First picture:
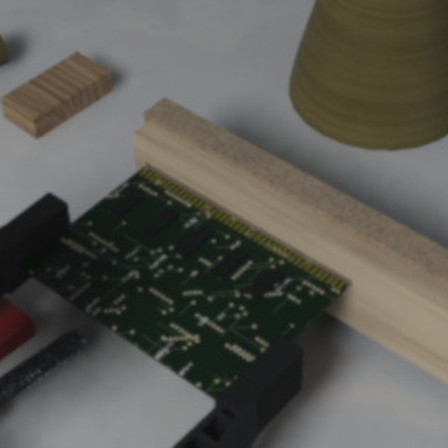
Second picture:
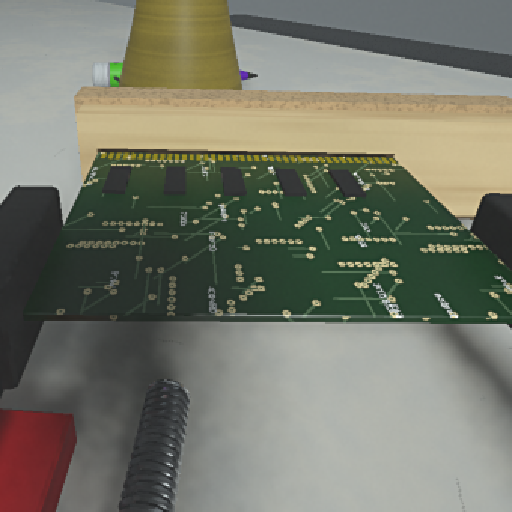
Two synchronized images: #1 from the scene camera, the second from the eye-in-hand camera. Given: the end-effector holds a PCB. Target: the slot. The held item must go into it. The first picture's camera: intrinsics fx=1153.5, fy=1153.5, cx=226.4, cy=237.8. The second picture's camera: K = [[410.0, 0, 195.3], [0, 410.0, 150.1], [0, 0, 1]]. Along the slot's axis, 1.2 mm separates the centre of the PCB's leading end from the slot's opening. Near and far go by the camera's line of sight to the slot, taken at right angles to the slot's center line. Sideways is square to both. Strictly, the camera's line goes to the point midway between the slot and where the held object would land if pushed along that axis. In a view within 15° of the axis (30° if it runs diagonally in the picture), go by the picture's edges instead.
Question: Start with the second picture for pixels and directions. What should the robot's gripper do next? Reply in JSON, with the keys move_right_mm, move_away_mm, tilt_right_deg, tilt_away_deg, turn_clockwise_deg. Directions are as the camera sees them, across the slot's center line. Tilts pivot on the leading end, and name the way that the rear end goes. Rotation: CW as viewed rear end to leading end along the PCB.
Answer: {"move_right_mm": 0.1, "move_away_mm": 0.1, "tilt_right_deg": 0, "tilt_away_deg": 0, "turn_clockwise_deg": 0}
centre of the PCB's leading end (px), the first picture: [241, 223]
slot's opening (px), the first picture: [243, 221]
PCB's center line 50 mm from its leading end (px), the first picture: [134, 317]
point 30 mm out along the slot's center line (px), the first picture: [181, 275]
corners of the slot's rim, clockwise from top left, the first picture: [147, 163], [350, 279], [349, 286], [148, 169]
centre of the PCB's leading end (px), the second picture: [246, 157]
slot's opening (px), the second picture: [246, 155]
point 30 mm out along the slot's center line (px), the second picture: [264, 214]
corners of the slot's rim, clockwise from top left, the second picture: [100, 148], [391, 153], [389, 162], [100, 157]
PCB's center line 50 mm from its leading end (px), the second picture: [284, 284]
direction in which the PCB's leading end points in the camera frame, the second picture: [-0.02, -0.42, 0.91]
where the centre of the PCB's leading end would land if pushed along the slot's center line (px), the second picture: [246, 155]
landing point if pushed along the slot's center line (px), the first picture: [243, 221]
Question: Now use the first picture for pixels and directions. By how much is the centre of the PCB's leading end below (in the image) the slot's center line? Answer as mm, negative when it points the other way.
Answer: -0.1
